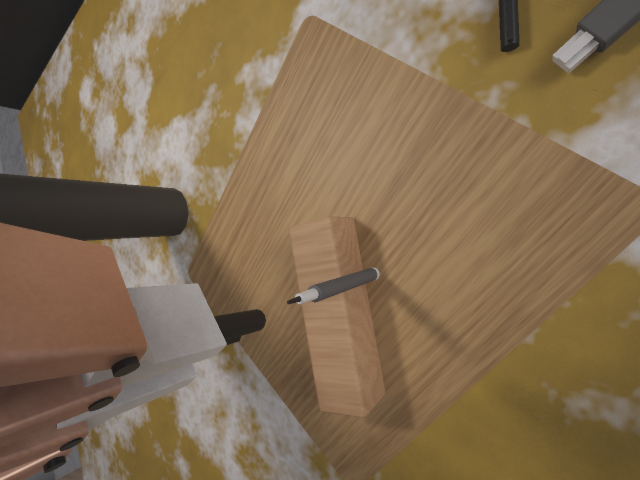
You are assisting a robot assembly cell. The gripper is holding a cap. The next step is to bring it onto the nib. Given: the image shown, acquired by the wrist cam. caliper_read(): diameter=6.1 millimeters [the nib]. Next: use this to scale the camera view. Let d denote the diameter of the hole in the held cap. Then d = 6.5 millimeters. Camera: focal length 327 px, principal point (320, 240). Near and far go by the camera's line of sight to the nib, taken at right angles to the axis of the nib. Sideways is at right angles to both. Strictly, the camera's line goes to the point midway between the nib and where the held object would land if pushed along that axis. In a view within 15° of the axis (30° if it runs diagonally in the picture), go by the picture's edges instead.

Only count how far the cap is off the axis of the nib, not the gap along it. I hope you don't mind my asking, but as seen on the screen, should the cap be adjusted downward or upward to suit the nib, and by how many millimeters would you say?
Upward, 2.8 mm

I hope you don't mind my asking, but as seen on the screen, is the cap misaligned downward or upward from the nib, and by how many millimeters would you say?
Downward, 2.8 mm

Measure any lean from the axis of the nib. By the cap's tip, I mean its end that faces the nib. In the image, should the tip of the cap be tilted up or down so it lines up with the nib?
up

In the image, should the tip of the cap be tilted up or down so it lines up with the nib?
up

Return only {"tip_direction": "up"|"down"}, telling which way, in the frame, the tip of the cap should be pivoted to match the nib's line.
{"tip_direction": "up"}

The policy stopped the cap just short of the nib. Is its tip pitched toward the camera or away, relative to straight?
Its tip is pitched away from the camera.

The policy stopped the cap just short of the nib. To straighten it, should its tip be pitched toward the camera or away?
Its tip should be pitched toward the camera.
